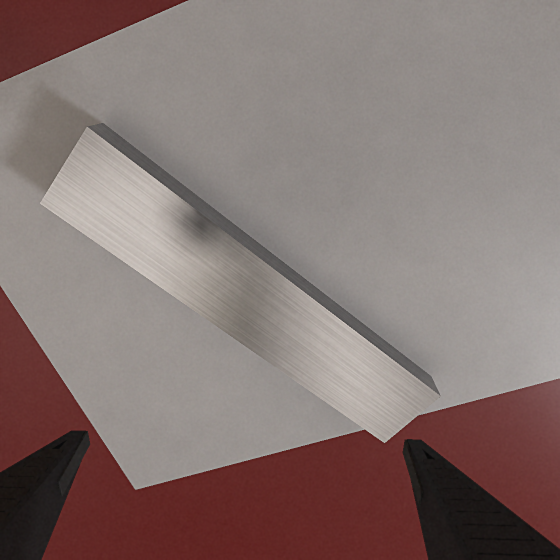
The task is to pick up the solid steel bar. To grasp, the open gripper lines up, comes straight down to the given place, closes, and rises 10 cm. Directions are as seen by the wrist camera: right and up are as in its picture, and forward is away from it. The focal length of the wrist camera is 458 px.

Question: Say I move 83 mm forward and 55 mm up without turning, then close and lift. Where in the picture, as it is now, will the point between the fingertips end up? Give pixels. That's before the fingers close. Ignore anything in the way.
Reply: (259, 263)

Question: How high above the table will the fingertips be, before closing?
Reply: 6 mm

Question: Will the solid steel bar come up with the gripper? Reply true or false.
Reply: false

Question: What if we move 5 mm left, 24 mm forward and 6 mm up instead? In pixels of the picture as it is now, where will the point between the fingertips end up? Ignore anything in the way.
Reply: (235, 400)

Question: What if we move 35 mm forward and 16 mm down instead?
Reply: (253, 451)
